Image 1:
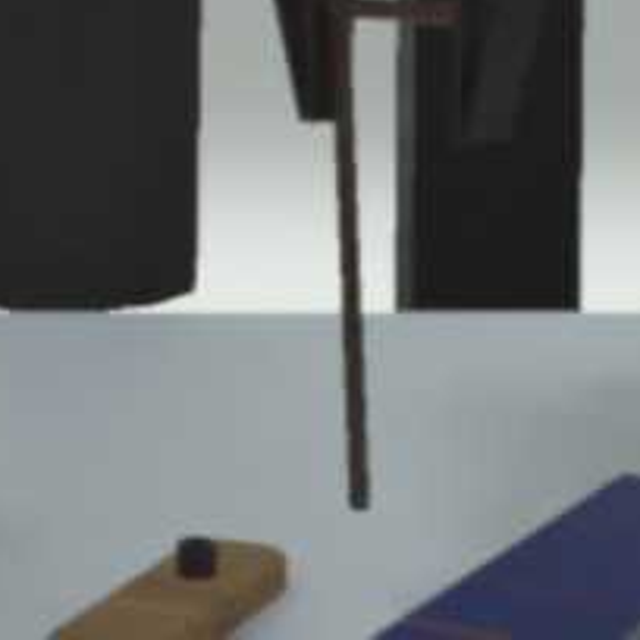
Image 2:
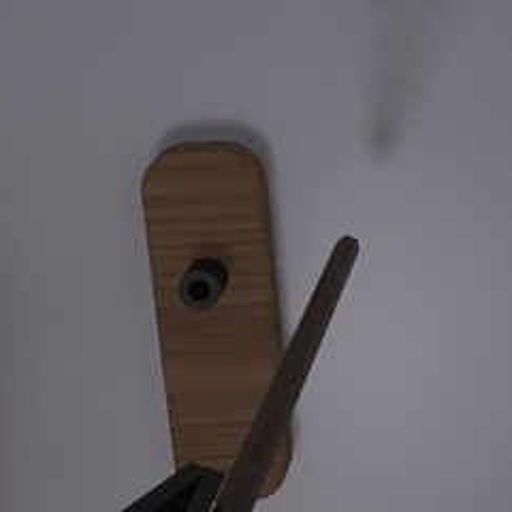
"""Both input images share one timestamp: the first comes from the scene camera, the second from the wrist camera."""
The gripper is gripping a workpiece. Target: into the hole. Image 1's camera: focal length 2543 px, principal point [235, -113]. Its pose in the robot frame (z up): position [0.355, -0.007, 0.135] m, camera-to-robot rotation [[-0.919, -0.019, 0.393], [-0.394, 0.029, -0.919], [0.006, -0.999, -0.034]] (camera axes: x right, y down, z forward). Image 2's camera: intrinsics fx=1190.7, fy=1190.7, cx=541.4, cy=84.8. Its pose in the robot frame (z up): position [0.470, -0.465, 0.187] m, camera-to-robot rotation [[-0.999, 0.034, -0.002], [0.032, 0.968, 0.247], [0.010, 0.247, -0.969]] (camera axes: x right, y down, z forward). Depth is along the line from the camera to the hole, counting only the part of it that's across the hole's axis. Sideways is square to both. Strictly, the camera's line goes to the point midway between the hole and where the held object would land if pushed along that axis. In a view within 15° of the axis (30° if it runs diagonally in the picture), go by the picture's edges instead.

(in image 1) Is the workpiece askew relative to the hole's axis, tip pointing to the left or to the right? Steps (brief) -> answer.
Tip at [360, 508]
50 mm back along its center line: [347, 207]
If it were straight, that would be at [362, 206]
The difference has a component of 14.9 px to the left
At about 6.11 px/mm, that's 14.9 / 6.11 = 2.4 mm
Its rear end leans asin(2.4 / 50) = 3° that way, so its tip points to the right
=> Right
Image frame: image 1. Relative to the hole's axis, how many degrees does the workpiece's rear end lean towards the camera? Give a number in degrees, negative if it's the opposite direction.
+1
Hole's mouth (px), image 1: [196, 542]
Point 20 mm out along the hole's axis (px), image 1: [197, 422]
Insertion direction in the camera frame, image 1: [-0.01, 1.00, 0.03]
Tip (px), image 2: [348, 245]
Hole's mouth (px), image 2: [199, 290]
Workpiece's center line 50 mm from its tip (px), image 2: [267, 431]
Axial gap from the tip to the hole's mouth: 6.2 mm
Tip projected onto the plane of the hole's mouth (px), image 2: [354, 230]
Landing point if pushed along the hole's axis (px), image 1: [359, 545]
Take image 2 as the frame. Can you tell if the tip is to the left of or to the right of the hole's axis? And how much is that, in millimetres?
Right, 17.0 mm
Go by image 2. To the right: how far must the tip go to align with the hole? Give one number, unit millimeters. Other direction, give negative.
-17.0
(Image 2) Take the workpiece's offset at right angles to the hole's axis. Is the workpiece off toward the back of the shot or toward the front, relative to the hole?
Toward the front
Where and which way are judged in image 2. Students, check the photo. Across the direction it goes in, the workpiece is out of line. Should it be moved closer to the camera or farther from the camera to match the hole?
Farther
